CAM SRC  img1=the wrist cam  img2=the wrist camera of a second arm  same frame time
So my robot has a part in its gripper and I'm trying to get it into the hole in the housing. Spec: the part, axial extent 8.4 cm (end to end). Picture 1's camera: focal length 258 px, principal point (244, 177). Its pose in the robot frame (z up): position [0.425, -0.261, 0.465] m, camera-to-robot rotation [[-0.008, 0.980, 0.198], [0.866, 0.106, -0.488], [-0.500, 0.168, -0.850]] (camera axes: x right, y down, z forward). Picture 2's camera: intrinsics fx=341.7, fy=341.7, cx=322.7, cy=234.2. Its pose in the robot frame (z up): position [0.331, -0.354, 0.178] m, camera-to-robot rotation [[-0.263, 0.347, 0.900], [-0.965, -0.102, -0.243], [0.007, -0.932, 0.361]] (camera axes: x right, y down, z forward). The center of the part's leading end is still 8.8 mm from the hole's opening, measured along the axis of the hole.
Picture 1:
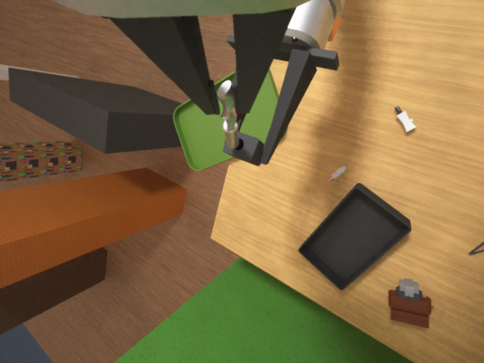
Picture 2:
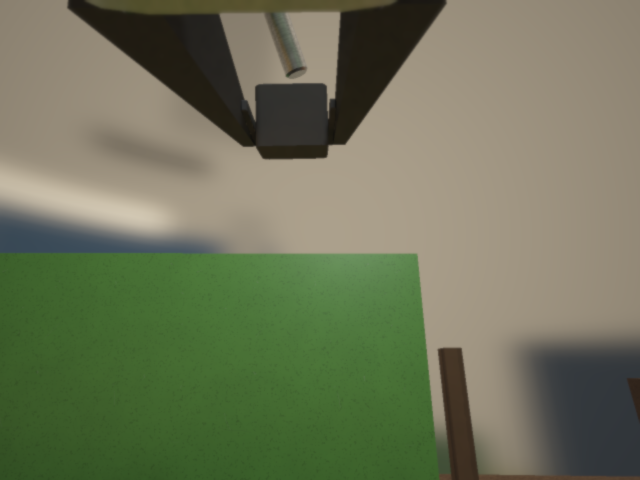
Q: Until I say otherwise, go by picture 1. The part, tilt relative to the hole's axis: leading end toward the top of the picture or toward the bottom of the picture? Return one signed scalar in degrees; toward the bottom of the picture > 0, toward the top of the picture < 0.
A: 2
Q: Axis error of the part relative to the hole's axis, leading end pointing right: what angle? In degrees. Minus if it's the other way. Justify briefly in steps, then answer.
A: Leading end at (232, 142)
50 mm back along its center line: (228, 117)
If it were straight, that would be at (199, 122)
The difference has a component of 26.7 px right
At about 1.48 px/mm, that's 26.7 / 1.48 = 18.0 mm
Its rear end leans asin(18.0 / 50) = 21° that way, so its leading end points left
Answer: -21
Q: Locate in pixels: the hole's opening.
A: (238, 144)
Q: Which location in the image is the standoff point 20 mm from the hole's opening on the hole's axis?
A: (227, 137)
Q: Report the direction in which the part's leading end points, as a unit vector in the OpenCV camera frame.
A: [0.01, 0.17, 0.99]
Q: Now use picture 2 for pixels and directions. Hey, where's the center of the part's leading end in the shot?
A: (297, 74)
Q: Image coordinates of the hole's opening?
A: (297, 94)
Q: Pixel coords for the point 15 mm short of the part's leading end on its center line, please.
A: (284, 38)
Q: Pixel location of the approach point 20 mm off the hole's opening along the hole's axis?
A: (296, 46)
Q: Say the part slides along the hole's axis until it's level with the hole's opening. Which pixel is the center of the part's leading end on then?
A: (297, 95)
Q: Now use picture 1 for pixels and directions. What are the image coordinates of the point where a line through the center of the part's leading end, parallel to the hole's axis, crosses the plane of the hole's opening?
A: (237, 145)
